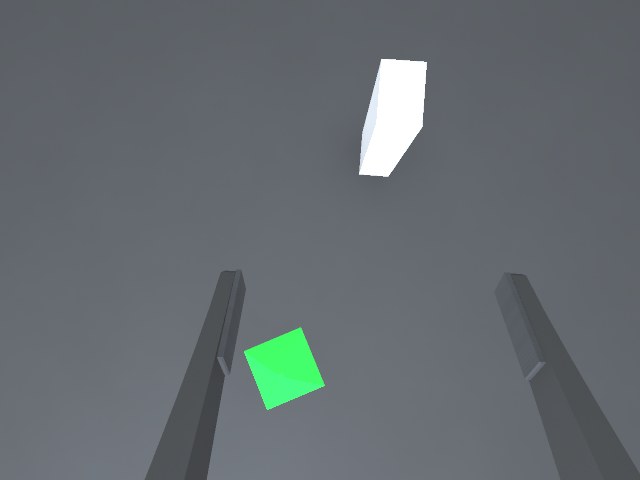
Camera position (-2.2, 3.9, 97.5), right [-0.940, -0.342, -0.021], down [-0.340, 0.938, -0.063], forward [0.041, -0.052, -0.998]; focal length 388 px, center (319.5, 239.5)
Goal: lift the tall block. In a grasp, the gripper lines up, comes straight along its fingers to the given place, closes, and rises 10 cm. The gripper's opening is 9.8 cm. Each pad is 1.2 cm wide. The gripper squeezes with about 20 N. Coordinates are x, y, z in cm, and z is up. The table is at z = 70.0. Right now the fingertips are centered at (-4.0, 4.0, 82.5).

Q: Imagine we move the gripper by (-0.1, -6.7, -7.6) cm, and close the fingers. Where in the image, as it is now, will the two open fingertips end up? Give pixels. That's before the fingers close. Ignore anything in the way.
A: (312, 168) and (478, 169)

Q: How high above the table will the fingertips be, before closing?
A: 4.9 cm

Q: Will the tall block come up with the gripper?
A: No.
